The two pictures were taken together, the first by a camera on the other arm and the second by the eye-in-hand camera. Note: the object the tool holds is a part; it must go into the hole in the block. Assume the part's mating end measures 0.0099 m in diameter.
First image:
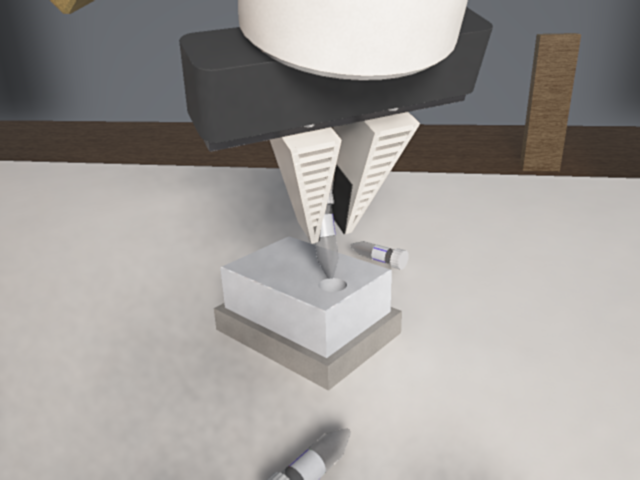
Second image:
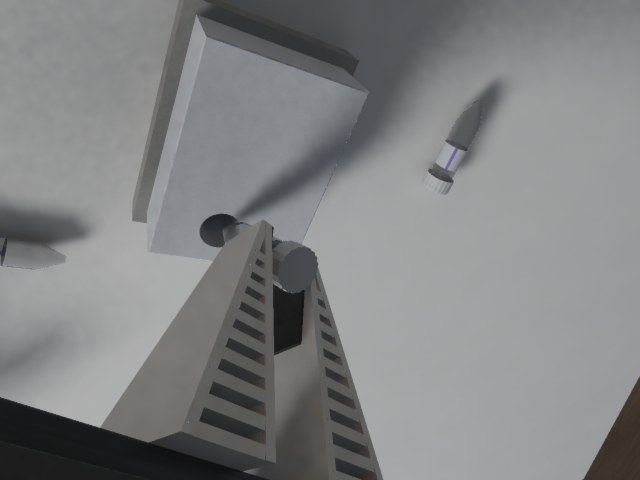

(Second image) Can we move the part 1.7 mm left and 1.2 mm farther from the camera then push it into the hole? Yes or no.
No. Tilt the part's back end 22.2° left and 13.2° farther from the camera, pivoting on its tip. Then make that move, and push it straight in.
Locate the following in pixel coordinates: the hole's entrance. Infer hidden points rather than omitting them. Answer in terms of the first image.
(332, 284)
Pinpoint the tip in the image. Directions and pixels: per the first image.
(330, 278)
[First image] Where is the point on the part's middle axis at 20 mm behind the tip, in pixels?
(324, 234)
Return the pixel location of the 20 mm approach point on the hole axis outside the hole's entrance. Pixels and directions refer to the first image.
(331, 244)
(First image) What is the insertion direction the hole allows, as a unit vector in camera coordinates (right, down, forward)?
[0.03, 0.92, 0.40]
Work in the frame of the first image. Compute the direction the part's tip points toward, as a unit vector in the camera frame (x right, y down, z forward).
[0.14, 0.99, -0.02]
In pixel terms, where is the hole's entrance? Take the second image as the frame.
(220, 230)
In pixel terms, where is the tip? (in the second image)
(226, 230)
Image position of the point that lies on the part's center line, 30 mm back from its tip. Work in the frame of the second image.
(278, 259)
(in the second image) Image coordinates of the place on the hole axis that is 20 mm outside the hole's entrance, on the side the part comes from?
(229, 270)
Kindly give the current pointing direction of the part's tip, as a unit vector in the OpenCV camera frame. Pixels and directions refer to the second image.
[-0.61, -0.27, 0.74]
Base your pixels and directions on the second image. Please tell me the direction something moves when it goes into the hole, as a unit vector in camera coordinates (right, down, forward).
[-0.29, -0.58, 0.76]
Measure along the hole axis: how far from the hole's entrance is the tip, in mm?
2.3 mm
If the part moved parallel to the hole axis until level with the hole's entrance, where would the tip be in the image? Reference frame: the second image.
(225, 226)
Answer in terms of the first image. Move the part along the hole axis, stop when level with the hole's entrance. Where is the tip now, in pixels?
(330, 282)
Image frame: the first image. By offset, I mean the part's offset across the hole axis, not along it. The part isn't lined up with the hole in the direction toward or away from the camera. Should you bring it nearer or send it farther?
Nearer
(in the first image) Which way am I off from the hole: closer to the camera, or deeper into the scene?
Deeper into the scene.
